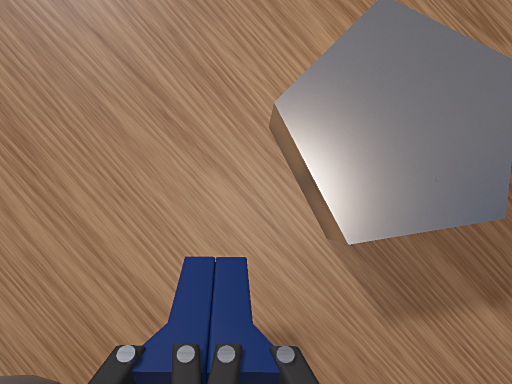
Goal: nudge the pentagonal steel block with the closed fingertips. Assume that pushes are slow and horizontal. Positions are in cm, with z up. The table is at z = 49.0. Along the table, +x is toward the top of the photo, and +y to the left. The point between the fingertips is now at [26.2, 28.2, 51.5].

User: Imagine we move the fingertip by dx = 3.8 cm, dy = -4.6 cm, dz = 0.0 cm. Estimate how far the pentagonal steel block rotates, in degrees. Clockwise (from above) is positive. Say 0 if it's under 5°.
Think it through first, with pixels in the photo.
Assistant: The push goes from [216, 275] to [352, 163].
In the photo, it goes mostly right.
The center of mass is at [388, 134]. Projected to the push's height, it's at [395, 130].
The push's line passes through the center of mass.
Pushing right, through the center of mass, slides it with almost no turn.
Answer: 0
